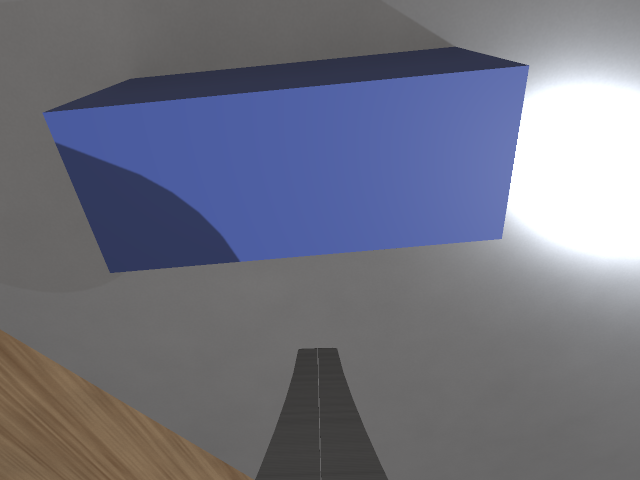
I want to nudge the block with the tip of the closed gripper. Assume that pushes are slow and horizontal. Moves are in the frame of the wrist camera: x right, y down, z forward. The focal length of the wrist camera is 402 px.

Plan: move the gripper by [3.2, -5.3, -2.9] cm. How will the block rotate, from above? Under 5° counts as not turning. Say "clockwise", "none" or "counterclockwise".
counterclockwise

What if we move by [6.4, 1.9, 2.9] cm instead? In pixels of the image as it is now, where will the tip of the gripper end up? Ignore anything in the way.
[487, 384]

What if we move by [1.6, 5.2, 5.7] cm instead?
[354, 435]
